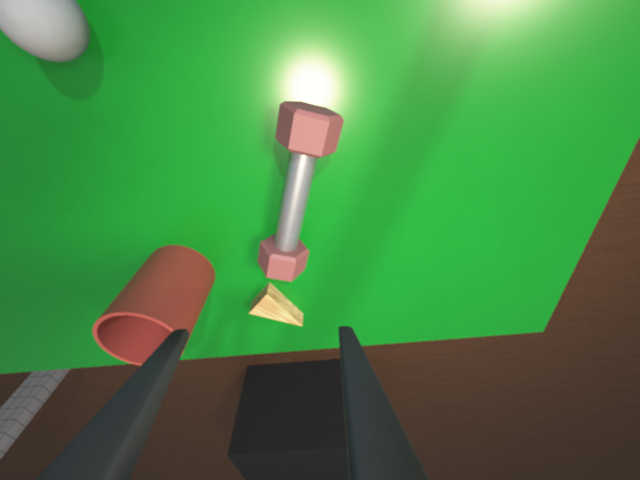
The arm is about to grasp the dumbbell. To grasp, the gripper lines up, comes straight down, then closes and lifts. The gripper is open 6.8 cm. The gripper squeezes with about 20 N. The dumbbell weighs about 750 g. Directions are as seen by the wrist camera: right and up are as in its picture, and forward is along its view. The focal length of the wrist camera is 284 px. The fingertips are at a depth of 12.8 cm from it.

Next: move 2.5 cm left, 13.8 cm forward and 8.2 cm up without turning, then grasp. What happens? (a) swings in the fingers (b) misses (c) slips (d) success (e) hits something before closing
e

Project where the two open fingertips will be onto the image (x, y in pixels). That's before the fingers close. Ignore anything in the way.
[230, 197] and [302, 195]

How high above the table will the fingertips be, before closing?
1.6 cm

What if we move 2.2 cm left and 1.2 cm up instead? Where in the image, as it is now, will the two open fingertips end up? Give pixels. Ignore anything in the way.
[139, 306] and [289, 303]

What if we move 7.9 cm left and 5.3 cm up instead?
[14, 214] and [164, 210]

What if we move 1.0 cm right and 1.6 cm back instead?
[196, 345] and [367, 341]

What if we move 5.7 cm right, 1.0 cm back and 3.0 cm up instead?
[313, 267] and [477, 264]
